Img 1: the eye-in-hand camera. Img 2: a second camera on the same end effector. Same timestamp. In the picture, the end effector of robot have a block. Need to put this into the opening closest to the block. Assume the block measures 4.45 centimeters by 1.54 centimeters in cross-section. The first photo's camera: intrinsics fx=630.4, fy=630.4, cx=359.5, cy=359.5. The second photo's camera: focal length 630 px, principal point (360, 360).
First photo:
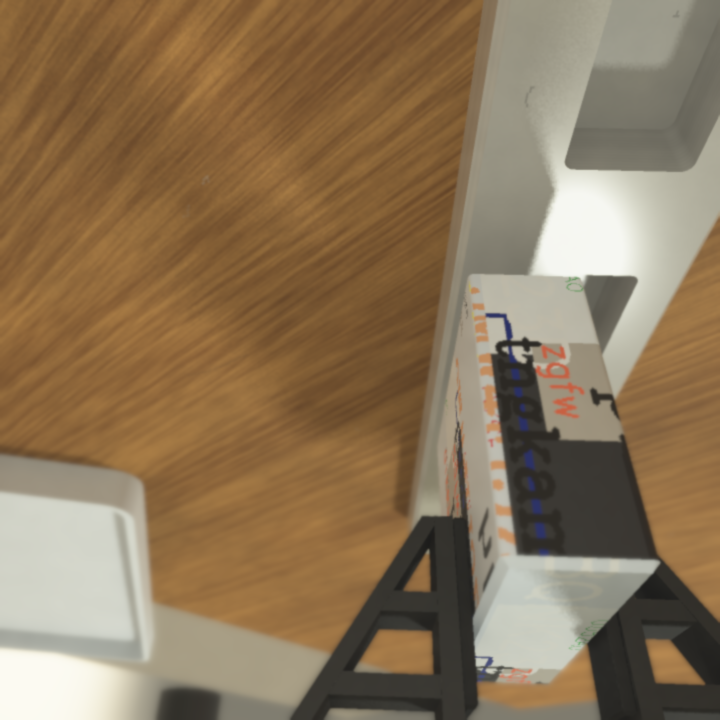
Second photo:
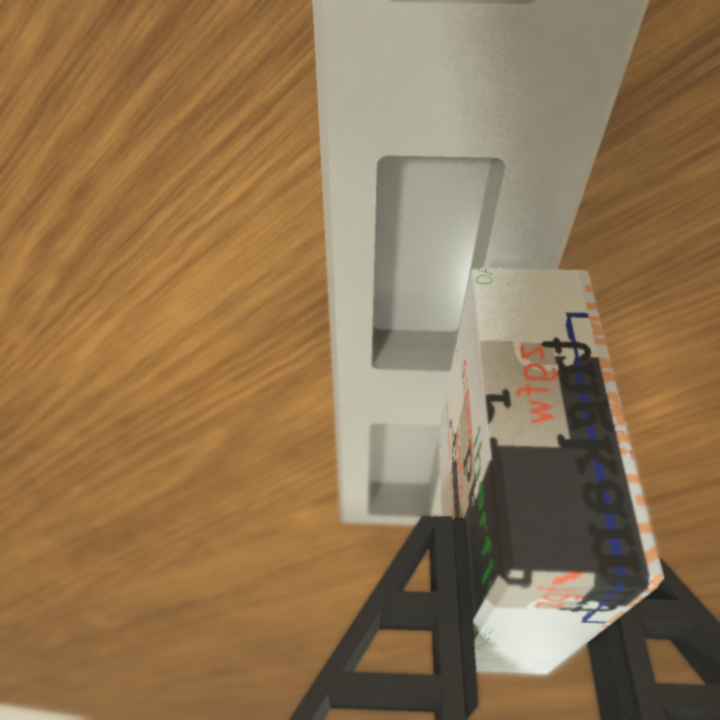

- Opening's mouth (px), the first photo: (550, 365)
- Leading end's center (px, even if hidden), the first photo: (496, 372)
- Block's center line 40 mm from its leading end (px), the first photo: (531, 626)
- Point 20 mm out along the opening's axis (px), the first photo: (568, 462)
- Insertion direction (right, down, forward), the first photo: [0.03, -0.79, 0.62]
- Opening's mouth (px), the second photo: (426, 282)
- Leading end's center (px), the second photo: (499, 362)
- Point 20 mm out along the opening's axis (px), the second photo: (431, 385)
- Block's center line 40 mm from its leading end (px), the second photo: (531, 626)
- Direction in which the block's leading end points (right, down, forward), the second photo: [0.03, -0.81, 0.59]
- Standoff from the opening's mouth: 0.88 cm
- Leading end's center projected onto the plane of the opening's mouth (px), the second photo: (494, 322)
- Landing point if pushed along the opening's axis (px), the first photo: (491, 332)
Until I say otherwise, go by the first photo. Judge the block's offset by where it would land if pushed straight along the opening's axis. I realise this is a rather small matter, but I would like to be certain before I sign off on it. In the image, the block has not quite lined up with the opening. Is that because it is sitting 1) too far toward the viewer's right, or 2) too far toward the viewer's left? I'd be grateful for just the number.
2
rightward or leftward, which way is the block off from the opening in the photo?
leftward
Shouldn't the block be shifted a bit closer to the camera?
No
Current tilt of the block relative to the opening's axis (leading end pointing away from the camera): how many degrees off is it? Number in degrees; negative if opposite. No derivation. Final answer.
2
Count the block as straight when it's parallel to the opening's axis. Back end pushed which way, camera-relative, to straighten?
Away from the camera.
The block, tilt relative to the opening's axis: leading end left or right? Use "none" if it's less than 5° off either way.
none
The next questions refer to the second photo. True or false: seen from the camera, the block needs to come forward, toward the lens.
True
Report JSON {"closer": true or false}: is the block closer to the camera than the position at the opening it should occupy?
{"closer": false}
